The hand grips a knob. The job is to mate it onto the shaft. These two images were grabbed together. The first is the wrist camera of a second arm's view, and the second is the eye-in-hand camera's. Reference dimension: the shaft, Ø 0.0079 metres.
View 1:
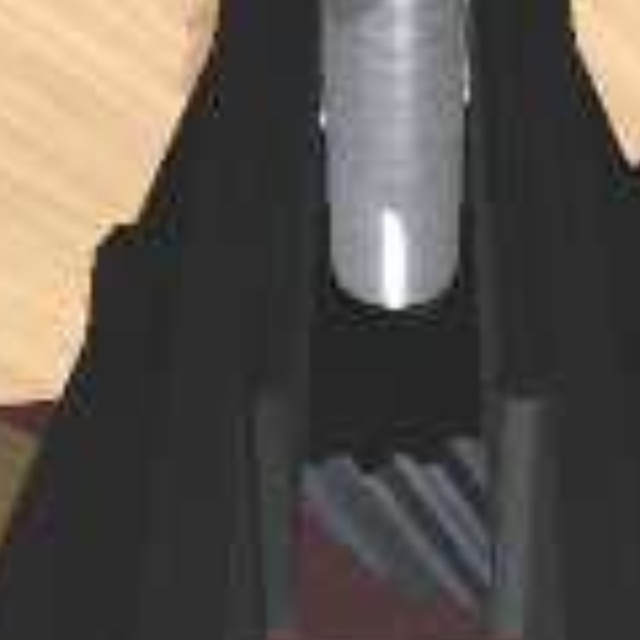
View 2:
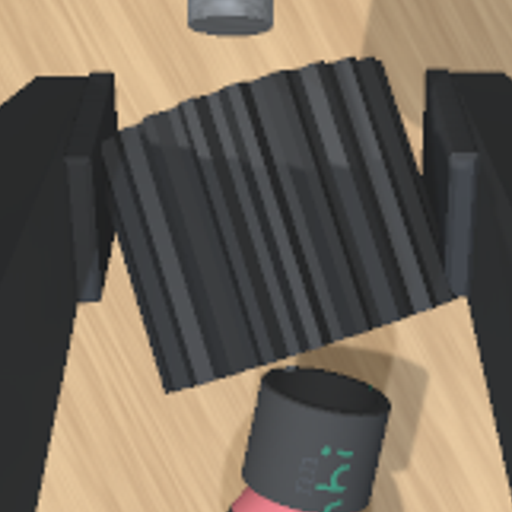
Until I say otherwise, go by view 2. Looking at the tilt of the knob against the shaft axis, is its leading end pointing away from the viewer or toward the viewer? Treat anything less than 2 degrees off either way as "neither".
neither
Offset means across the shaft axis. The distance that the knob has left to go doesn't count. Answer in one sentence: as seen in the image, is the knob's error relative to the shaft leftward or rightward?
Its error is rightward.
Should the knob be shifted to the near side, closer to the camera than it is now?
Yes
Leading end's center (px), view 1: (397, 275)
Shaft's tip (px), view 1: (394, 255)
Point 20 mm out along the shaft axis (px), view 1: (394, 423)
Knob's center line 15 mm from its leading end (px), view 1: (462, 377)
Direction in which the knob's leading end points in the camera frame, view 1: [-0.31, -0.60, -0.74]
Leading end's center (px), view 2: (238, 110)
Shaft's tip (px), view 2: (230, 26)
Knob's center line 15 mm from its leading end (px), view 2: (287, 261)
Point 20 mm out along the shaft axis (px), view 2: (227, 241)
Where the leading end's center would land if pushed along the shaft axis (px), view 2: (239, 35)
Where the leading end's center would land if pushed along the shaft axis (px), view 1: (397, 209)
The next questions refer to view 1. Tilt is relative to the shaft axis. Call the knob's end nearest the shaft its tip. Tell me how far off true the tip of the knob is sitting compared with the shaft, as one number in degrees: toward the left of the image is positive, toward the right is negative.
18°
